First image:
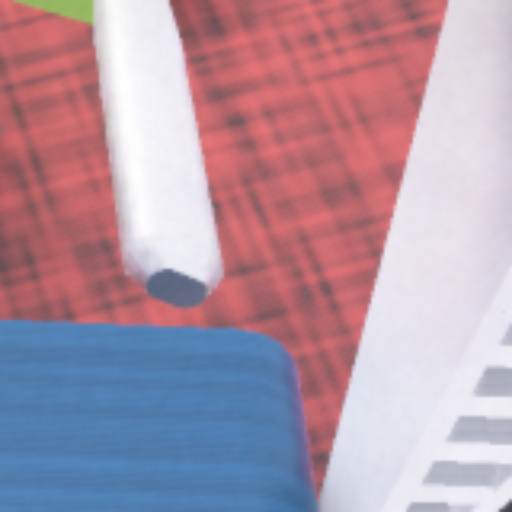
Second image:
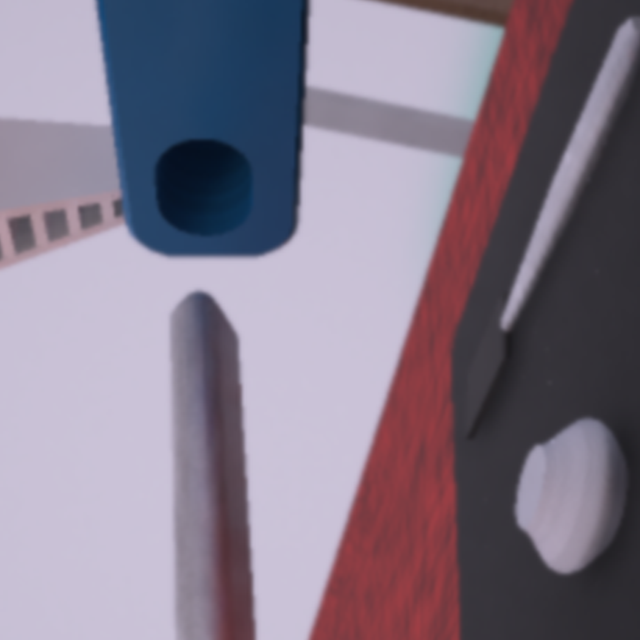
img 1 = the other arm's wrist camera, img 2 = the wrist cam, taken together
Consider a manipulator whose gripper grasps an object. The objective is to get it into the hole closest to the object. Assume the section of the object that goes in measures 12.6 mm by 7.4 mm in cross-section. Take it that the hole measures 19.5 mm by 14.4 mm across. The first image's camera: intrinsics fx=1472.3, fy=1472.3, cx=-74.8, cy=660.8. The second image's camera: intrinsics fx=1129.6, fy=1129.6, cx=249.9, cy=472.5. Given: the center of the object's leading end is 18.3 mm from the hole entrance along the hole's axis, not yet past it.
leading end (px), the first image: [176, 289]
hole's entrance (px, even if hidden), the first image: [141, 403]
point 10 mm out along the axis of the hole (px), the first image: [136, 337]
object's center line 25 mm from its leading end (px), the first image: [156, 158]
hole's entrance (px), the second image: [204, 189]
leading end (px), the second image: [203, 308]
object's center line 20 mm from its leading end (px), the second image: [208, 421]
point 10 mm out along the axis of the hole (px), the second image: [202, 240]
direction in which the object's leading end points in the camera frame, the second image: [-0.05, -0.83, 0.55]
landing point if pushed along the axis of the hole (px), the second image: [206, 214]
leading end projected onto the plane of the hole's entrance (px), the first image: [186, 405]
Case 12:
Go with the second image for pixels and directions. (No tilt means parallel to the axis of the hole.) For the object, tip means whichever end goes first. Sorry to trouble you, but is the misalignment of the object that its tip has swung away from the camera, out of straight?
Yes
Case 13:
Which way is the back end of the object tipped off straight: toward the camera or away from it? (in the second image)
The back end is tipped toward the camera.
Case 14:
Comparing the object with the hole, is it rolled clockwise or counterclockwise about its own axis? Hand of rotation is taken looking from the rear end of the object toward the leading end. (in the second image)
counterclockwise
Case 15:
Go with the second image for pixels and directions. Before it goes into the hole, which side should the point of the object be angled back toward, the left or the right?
It should be angled back toward the right.
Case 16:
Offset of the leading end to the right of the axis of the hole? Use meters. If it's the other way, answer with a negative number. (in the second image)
0.0005
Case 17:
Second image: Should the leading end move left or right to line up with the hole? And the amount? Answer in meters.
0.0005 m left
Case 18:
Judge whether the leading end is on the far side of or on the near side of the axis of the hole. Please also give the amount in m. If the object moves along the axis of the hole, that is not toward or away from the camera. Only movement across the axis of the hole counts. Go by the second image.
0.0050 m to the far side
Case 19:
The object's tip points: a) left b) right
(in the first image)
b
